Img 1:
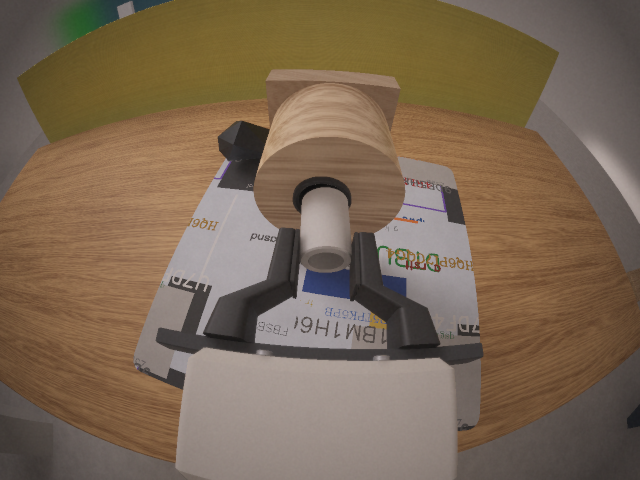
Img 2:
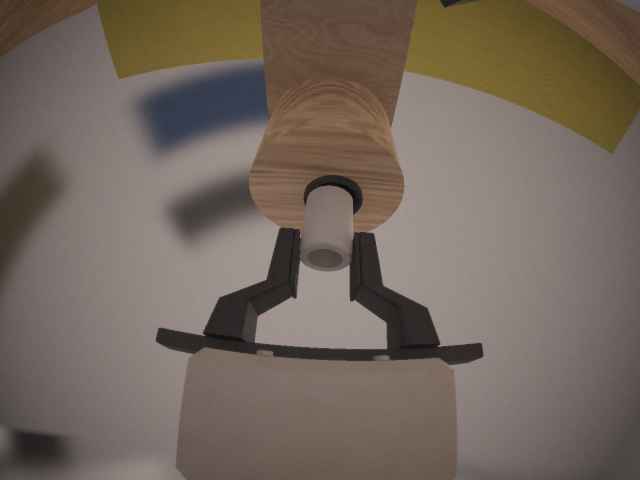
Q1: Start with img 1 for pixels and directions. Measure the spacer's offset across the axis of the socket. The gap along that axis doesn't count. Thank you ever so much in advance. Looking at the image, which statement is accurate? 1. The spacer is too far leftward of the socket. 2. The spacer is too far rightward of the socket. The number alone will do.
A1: 2
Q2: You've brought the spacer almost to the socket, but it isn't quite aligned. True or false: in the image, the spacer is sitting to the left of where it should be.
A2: False
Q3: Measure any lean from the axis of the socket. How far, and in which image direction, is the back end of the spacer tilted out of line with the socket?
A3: 2° to the right
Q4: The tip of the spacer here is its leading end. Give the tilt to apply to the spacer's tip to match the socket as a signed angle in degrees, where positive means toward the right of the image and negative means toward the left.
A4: +2°
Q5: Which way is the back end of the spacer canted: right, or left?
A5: It's canted right.
